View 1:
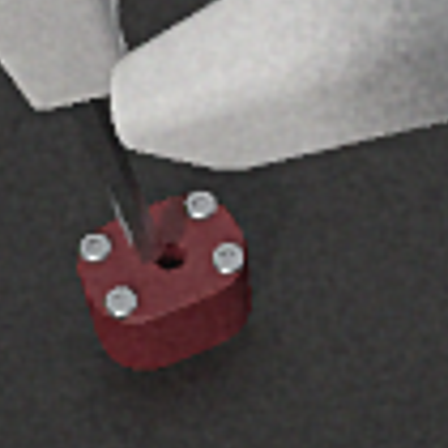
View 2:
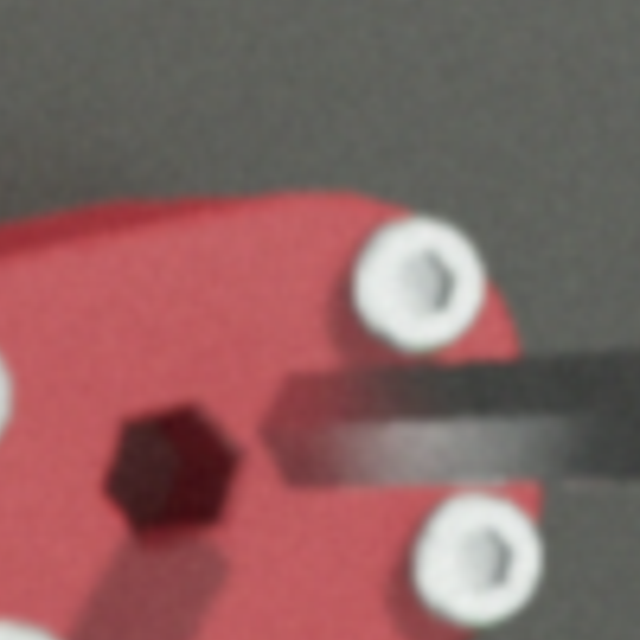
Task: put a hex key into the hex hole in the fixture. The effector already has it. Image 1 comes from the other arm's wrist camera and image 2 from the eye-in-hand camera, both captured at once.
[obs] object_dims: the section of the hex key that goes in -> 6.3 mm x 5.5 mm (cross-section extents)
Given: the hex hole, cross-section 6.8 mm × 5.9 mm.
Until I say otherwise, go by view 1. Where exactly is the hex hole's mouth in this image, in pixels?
[169, 255]

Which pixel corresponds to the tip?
[149, 251]

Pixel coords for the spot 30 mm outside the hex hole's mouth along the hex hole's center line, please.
[154, 174]

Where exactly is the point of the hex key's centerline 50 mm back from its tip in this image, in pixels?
[93, 122]

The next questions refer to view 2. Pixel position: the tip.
[314, 431]

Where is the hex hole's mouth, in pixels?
[174, 476]

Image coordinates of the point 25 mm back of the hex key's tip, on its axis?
[614, 416]

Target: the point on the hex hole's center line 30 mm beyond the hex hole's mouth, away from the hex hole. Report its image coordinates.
[457, 502]

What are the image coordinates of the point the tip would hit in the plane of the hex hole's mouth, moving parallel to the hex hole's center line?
[253, 427]

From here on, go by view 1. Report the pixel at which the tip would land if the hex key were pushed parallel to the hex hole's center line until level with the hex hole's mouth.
[153, 268]

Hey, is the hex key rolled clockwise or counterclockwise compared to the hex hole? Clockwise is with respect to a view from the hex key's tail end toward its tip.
Clockwise

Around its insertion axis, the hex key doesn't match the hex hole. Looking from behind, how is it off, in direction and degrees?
Clockwise by 14°

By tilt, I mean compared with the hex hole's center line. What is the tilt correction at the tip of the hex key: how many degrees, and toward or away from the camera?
3° toward the camera

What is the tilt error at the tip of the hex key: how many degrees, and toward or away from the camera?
3° away from the camera

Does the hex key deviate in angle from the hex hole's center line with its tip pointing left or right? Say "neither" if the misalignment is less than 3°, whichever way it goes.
Right

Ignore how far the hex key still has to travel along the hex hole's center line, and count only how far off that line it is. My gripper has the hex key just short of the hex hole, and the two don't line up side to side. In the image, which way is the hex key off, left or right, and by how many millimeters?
Left, 4 mm

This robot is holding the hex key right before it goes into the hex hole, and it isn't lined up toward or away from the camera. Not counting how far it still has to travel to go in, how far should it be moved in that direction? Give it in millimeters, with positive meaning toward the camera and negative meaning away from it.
-2 mm
